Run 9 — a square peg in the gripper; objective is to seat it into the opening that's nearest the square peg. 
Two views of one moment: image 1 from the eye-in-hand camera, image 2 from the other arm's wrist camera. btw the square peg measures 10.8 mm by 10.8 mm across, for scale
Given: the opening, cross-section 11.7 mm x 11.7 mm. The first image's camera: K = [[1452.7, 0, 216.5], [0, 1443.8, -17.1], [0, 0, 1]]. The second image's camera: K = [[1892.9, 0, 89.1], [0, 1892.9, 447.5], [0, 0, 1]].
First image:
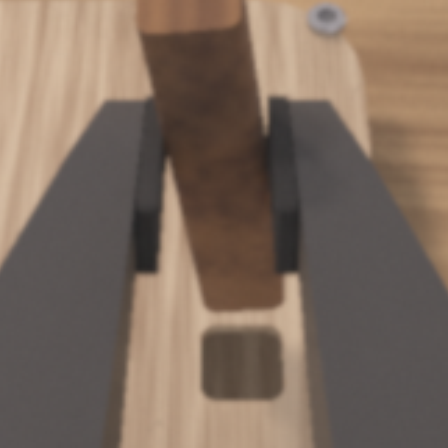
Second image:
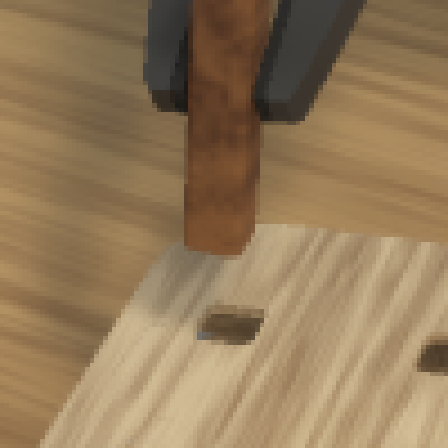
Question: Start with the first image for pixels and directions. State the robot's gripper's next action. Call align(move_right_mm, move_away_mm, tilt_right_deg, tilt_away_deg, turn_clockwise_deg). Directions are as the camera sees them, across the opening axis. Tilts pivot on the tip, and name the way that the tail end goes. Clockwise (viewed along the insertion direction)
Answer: align(0.1, -1.9, 7, 0, 0)

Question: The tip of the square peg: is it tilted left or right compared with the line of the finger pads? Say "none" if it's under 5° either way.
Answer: Right
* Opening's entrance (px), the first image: (242, 362)
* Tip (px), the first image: (243, 275)
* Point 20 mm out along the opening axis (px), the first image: (243, 287)
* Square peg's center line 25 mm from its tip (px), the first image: (222, 164)
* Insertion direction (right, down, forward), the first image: [0.00, 0.68, 0.74]
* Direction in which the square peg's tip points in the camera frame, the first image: [0.11, 0.67, 0.73]
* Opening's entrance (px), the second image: (229, 324)
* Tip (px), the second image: (219, 237)
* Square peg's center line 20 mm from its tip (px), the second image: (224, 138)
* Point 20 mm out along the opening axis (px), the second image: (222, 231)
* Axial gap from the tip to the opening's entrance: 20 mm
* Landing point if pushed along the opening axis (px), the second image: (226, 330)
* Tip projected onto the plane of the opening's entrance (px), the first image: (241, 349)

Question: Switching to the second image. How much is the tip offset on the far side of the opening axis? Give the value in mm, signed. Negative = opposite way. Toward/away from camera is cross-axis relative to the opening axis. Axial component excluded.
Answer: -2

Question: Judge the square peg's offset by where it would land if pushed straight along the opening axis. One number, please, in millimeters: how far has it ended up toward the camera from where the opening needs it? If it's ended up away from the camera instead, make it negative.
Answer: +2 mm
